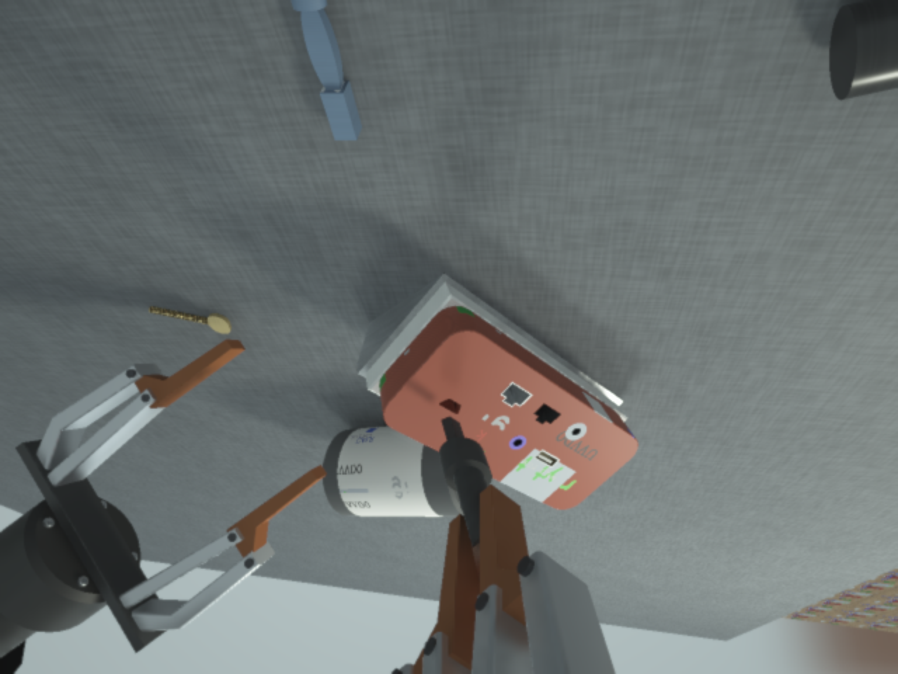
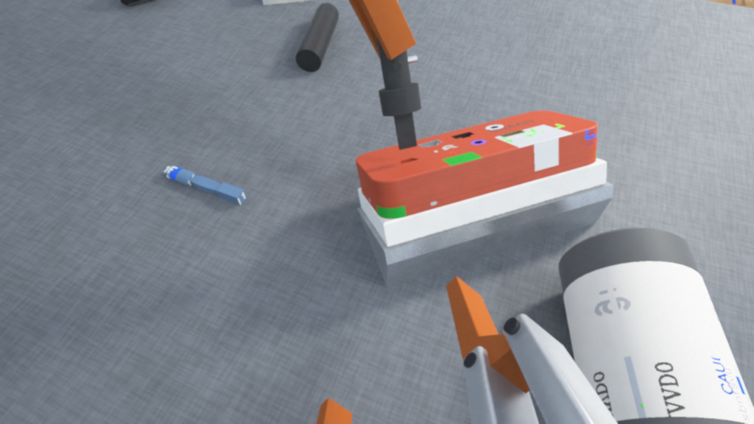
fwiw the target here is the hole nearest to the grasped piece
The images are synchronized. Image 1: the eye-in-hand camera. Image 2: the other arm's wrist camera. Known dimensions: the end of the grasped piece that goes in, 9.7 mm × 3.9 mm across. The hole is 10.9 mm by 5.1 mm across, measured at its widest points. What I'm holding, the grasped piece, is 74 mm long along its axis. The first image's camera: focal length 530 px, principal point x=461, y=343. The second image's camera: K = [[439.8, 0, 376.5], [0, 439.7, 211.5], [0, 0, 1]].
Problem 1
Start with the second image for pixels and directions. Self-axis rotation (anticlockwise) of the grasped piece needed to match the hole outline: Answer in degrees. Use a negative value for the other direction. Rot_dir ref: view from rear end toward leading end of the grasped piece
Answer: +5
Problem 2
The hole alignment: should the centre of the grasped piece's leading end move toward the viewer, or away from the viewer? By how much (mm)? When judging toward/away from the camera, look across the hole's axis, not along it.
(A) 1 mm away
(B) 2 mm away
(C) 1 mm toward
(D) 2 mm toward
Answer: B
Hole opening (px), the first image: x=451, y=405
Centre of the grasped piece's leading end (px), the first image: x=451, y=422
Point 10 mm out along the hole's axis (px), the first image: x=456, y=421
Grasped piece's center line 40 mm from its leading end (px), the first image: x=475, y=496
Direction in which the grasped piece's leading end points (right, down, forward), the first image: [-0.22, -0.53, 0.82]
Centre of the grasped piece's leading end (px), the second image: x=407, y=147
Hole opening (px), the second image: x=407, y=160
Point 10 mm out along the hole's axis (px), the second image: x=405, y=142
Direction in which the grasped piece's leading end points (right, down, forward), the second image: [0.17, 0.90, 0.40]
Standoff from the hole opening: 8 mm
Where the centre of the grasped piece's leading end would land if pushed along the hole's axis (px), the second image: x=409, y=161
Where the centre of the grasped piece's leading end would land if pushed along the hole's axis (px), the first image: x=448, y=409
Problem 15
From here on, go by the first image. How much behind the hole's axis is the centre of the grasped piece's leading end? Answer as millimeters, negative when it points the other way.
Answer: +2
